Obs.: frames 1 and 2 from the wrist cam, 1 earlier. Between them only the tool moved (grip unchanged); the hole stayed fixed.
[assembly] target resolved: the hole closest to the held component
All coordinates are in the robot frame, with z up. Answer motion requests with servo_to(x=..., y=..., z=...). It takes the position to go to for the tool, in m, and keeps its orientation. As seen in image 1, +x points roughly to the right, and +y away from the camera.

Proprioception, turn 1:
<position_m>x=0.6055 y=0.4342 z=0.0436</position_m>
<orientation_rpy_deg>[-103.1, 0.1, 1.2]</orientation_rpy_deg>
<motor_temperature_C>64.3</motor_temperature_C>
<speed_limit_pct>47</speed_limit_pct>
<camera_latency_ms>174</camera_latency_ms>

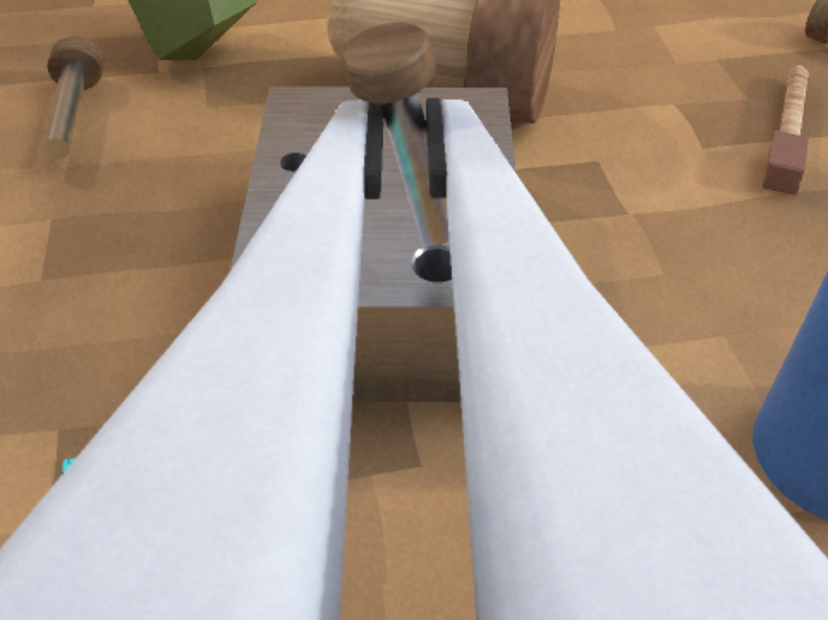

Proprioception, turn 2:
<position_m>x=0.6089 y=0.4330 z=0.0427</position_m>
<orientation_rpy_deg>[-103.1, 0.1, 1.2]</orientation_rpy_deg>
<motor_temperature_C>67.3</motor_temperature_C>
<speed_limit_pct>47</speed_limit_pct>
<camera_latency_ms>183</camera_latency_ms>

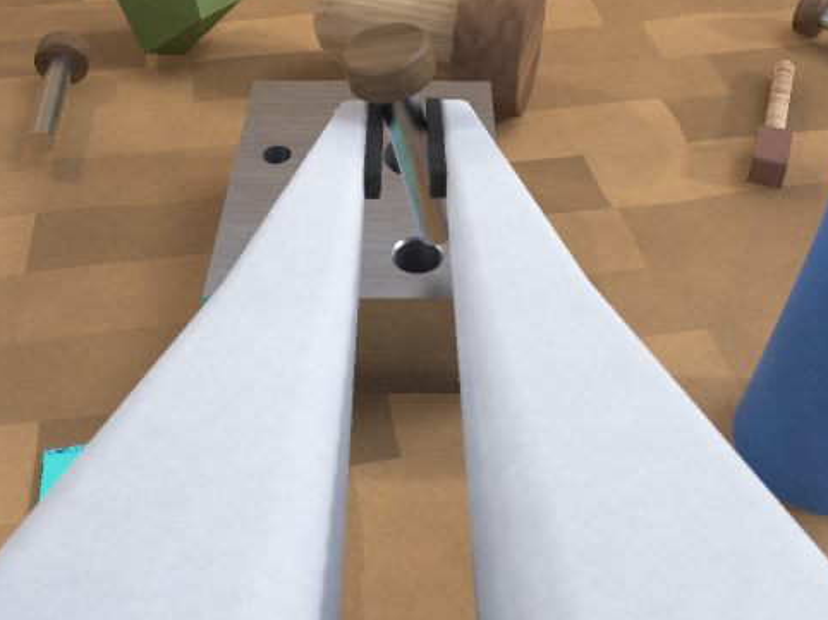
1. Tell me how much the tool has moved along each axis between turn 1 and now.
x=0.0034 y=-0.0012 z=-0.0009
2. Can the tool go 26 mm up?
servo_to(x=0.6089, y=0.4330, z=0.0687)
